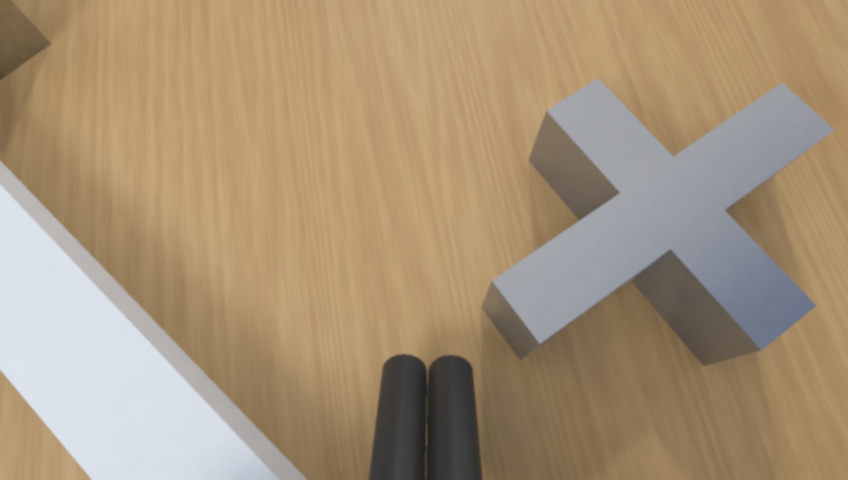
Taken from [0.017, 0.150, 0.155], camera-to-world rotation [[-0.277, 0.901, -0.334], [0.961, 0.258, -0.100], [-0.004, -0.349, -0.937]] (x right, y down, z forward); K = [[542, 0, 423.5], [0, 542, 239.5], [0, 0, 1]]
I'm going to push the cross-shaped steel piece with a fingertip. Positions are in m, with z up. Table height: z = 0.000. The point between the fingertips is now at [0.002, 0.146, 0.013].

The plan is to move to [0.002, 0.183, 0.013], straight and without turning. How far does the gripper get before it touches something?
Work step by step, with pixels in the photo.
Path of the gripper's tip: [427, 377] to [572, 419]
Height above the table: 0.013 m to 0.013 m
Nothing is in the way.
Answer: All the way
